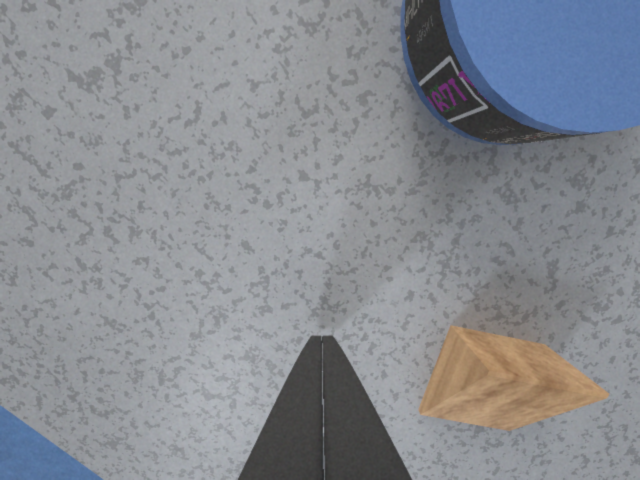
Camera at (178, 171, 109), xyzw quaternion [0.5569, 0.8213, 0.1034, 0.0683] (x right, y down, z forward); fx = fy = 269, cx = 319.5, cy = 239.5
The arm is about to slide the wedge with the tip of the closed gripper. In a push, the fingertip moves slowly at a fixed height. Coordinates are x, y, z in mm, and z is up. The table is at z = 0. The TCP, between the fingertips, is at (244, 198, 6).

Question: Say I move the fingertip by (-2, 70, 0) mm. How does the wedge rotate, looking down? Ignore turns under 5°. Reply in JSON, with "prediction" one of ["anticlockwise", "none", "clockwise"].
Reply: {"prediction": "anticlockwise"}

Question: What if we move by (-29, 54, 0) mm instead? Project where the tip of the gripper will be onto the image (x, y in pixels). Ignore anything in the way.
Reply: (462, 327)

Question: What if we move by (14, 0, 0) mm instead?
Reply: (310, 367)
